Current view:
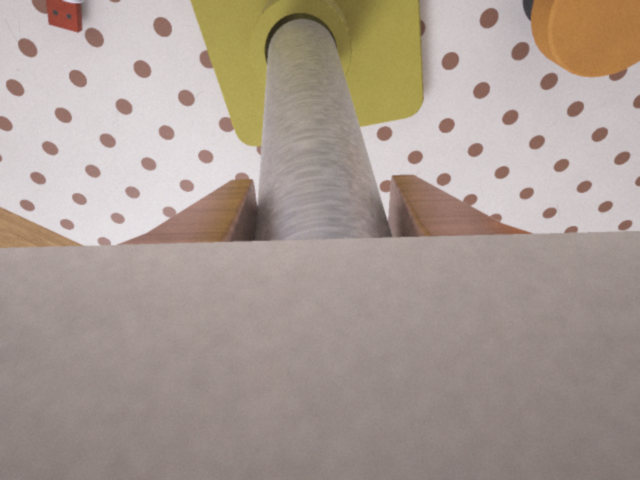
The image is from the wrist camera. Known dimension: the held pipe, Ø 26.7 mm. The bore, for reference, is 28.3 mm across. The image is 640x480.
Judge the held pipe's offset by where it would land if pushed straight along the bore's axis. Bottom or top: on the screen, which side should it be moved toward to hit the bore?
top
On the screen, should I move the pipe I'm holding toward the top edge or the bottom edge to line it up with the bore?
top
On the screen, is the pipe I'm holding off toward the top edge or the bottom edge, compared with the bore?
bottom
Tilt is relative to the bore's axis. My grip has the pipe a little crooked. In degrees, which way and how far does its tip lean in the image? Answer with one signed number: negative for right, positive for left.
3°
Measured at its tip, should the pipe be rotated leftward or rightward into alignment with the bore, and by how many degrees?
Rightward, 3°
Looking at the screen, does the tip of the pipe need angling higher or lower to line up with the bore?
Lower
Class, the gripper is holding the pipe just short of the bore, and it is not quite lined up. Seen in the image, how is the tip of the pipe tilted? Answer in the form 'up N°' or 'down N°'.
up 4°
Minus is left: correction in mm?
-1 mm
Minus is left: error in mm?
1 mm
